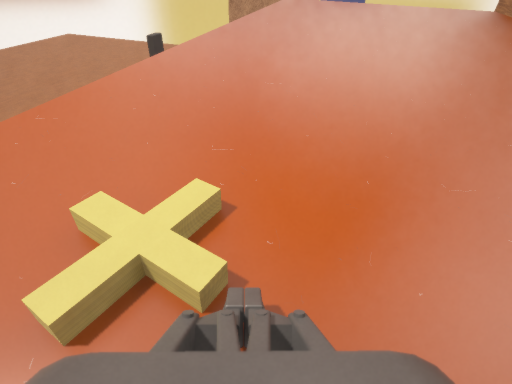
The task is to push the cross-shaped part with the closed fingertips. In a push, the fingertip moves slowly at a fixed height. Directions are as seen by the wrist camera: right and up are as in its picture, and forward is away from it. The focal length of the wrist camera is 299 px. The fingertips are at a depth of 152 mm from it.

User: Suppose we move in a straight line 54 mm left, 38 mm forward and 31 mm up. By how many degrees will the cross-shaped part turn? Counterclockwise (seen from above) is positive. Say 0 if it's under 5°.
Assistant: 17

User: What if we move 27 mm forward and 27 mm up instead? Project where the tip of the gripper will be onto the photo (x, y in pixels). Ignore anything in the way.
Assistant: (245, 243)

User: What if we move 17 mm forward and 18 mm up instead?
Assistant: (245, 263)
